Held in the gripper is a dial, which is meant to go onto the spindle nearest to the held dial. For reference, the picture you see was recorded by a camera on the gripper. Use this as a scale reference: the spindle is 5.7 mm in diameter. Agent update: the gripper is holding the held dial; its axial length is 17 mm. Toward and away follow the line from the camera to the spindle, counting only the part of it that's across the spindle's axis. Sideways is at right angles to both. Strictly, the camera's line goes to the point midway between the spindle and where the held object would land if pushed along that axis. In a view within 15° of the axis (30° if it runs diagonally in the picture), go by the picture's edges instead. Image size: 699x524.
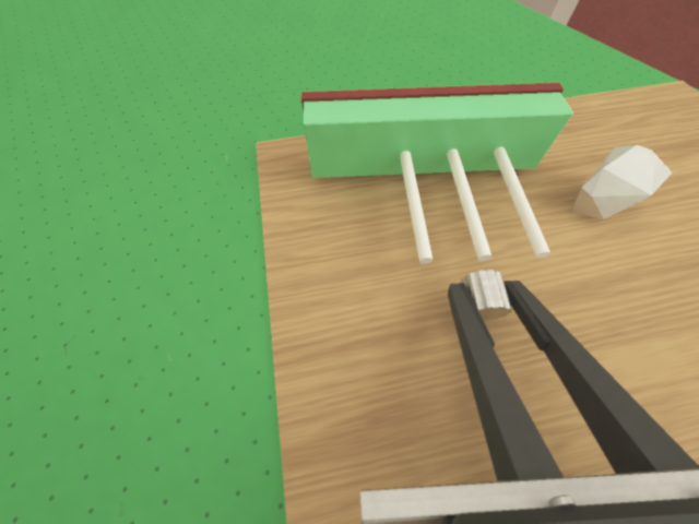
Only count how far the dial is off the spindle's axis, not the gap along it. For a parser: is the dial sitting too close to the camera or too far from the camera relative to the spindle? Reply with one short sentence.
It is too far from the camera.
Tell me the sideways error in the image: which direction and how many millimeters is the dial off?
Left, 4.2 mm
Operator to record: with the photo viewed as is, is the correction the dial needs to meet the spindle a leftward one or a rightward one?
Rightward
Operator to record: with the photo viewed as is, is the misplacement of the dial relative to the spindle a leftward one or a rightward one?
Leftward
